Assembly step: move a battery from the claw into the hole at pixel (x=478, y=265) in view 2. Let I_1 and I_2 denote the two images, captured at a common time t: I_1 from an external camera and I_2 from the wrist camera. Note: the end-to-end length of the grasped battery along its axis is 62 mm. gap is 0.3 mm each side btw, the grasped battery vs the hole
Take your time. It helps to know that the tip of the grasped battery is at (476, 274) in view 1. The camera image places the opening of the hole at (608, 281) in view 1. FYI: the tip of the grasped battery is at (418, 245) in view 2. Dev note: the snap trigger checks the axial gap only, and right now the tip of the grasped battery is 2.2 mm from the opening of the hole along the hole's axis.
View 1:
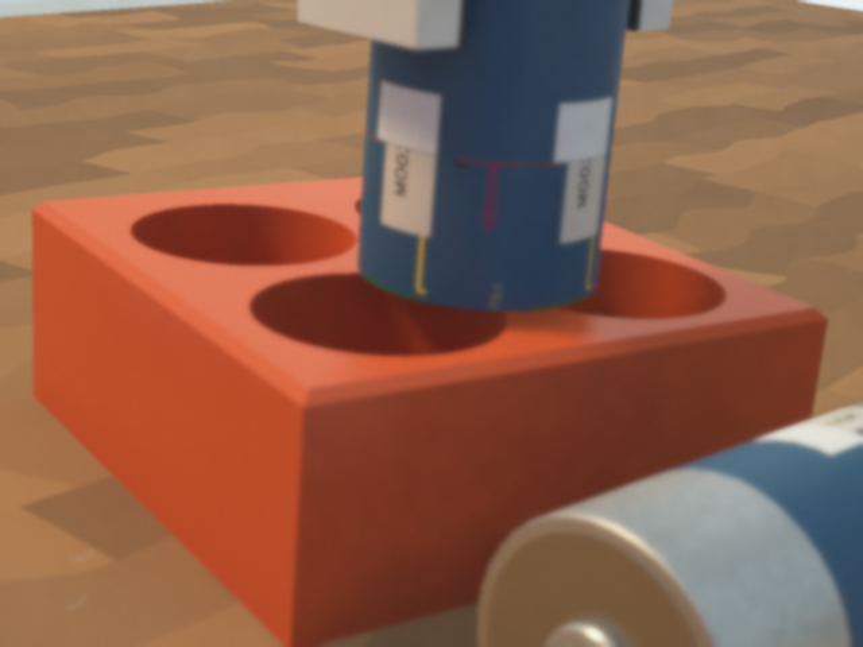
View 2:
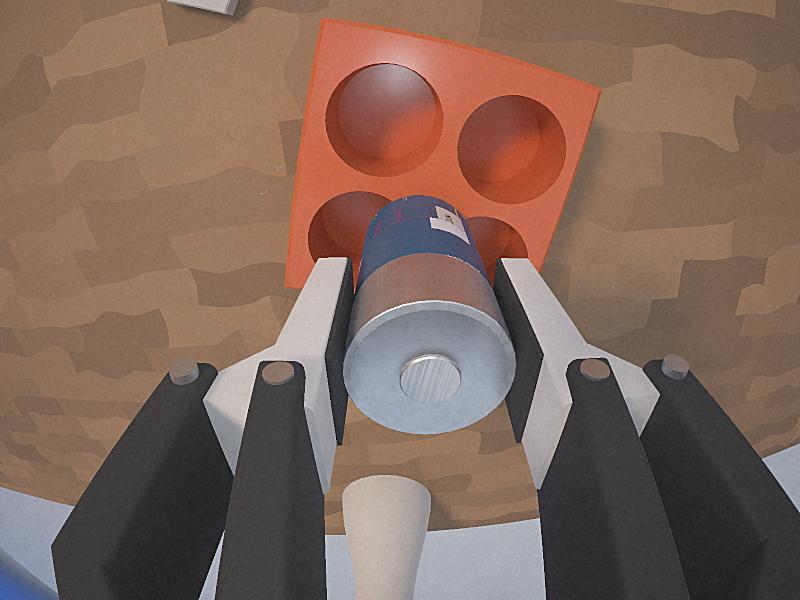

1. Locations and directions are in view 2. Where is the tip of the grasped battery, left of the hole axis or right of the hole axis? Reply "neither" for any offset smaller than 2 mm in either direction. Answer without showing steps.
left

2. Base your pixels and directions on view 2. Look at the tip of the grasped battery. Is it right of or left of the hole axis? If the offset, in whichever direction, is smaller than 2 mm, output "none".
left

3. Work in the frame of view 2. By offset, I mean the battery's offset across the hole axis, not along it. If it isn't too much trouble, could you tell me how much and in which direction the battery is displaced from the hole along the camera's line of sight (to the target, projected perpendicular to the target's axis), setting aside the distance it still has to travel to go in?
12.6 mm toward the camera
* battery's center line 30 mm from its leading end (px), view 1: (495, 56)
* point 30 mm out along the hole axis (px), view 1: (632, 72)
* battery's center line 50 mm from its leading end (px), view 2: (427, 342)
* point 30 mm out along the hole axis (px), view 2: (496, 315)
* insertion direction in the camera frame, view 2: [0.00, -0.51, 0.86]
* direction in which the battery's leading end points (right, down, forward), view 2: [0.00, -0.51, 0.86]
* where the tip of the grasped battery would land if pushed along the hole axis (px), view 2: (418, 243)
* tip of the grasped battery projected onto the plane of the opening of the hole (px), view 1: (475, 289)
